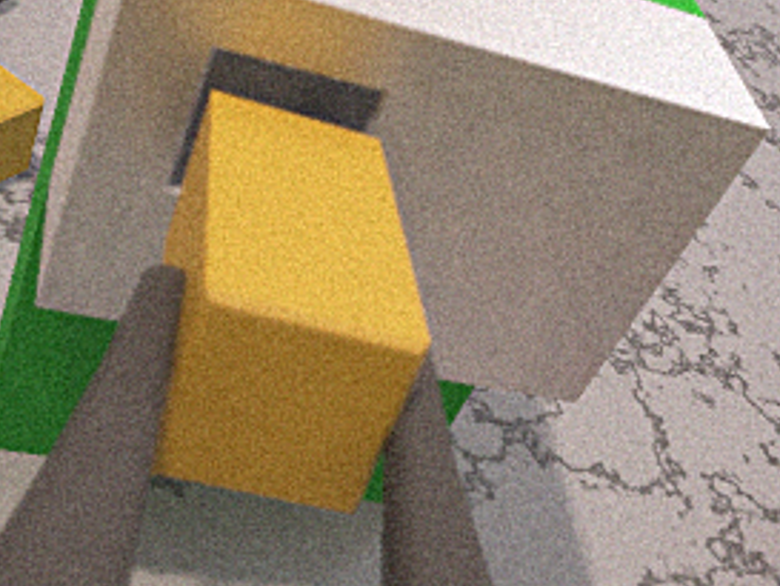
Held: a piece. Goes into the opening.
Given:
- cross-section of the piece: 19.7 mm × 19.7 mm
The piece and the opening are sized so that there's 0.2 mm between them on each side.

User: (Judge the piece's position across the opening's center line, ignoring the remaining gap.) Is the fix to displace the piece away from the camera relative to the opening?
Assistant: No
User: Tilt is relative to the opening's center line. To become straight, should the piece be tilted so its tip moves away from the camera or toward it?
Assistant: It should be tilted so its tip moves toward the camera.
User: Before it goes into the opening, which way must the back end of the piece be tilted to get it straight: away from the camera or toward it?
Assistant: The back end must be tilted 12° away from the camera.
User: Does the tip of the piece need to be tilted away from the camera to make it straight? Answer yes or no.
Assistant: no
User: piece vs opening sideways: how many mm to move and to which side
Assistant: 1 mm, right
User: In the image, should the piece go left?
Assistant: No
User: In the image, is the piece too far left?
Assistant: Yes
